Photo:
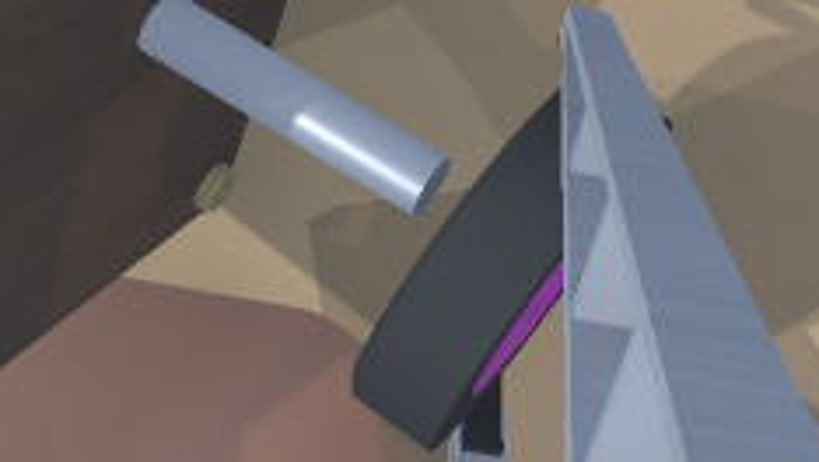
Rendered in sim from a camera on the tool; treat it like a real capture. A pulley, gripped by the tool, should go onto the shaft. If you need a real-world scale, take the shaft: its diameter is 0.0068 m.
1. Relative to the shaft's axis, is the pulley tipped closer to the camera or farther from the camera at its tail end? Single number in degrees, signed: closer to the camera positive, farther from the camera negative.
-3
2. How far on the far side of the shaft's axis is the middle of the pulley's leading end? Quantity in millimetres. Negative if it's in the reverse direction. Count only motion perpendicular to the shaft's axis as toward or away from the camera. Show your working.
Leading end at (473, 228), shaft at (432, 187)
Gap along the axis ≈ 5.8 mm
Pushed straight on, it lands at (423, 198)
Its miss has a component of 1.3 px closer to the camera
Scale that way ≈ 2.14 px/mm
Offset = 1.3 / 2.14 = 0.6 mm
=> -0.6
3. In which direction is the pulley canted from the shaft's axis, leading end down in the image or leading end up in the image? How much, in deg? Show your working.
Leading end at (473, 228)
10 mm back along its center line: (554, 286)
If it were straight, that would be at (558, 279)
The difference has a component of 8.2 px down in the image
At about 10.06 px/mm, that's 8.2 / 10.06 = 0.8 mm
Its tail end leans asin(0.8 / 10) = 5° that way, so its leading end points up in the image
=> Up, 5 deg
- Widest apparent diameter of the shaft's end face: 68 px
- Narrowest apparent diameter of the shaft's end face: 15 px
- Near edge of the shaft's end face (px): (425, 183)
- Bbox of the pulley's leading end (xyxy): [345, 64, 592, 392]
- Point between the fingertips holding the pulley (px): (528, 204)
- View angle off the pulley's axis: 83 deg
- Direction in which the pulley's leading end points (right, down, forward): [-0.81, -0.59, 0.00]
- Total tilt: 6 deg
